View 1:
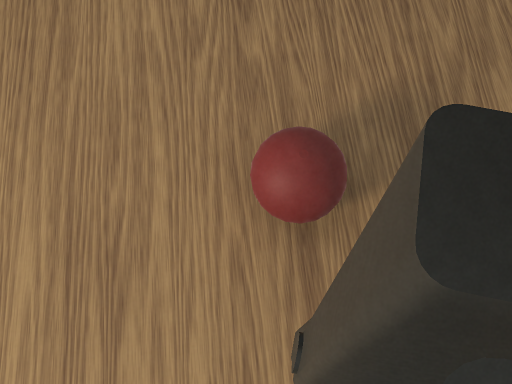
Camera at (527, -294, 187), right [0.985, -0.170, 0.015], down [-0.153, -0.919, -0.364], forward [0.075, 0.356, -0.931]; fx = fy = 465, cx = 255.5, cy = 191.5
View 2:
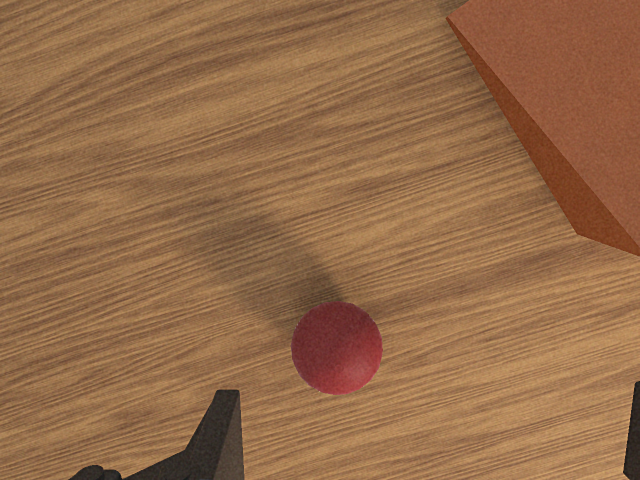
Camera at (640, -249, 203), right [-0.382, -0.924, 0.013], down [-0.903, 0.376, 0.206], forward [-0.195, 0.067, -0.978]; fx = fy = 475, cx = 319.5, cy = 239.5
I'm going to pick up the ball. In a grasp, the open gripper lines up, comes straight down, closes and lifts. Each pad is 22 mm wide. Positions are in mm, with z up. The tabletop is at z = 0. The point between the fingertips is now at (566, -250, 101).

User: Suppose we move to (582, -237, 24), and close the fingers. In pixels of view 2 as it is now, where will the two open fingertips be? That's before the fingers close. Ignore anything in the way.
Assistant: (225, 294) and (459, 290)

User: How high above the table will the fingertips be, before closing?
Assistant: 24 mm

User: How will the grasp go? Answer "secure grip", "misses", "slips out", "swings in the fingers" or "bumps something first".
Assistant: slips out

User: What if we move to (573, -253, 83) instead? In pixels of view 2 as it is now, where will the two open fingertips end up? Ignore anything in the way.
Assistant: (253, 368) and (589, 362)

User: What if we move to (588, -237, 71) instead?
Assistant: (188, 327) and (502, 321)

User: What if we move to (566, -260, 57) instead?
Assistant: (291, 343) and (572, 338)

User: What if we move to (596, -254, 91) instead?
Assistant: (215, 303) and (587, 296)

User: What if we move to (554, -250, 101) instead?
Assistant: (261, 474) and (639, 465)
